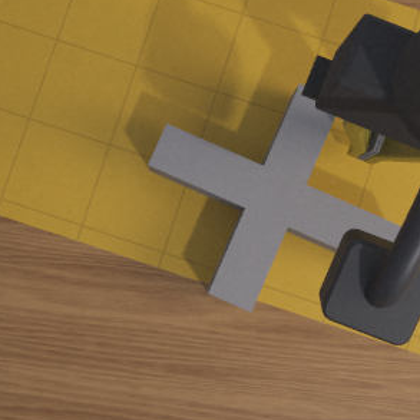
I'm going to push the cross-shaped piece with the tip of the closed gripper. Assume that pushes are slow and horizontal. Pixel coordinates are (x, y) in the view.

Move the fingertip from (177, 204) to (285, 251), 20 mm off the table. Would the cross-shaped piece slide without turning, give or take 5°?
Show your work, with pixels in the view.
In the view, it goes mostly right.
The center of mass is at (272, 198).
The push's line passes below the center of mass.
Pushing right, below the center of mass, turns it counterclockwise.
Answer: No.
